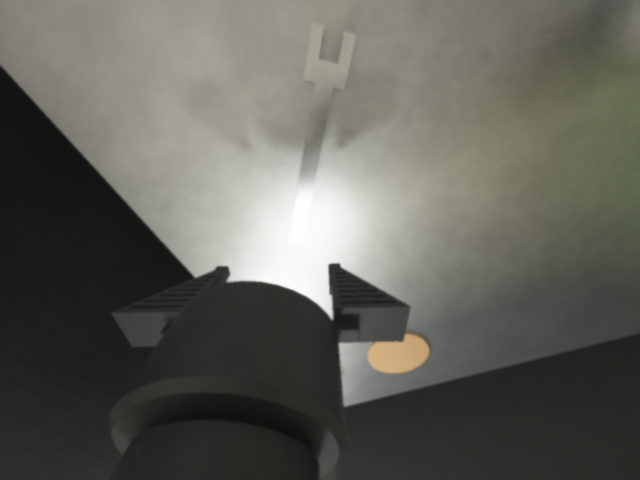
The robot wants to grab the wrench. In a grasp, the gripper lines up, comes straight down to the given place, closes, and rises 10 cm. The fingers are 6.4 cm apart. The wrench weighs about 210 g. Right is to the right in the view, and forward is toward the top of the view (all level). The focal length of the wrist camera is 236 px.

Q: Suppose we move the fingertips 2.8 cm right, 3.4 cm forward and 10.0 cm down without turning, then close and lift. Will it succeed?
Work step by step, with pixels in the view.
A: Open fingertips: (288, 179) and (355, 177)
Their height above the table: 0.5 cm
Way in: clear.
The fingers overlap it by 0.4 cm from their tips.
Width at the pads: 1.4 cm
Once gripped, the pads press on it about 5° from head-on.
Weight: about 210 g
Center of mass: (313, 146), 3.0 cm horizontally from the middle of where it's gripped
The pads can hold that.
Answer: Yes.

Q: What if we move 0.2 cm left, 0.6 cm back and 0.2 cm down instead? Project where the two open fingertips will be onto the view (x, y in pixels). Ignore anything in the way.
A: (230, 275) and (325, 273)

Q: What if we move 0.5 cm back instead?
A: (231, 276) and (327, 273)
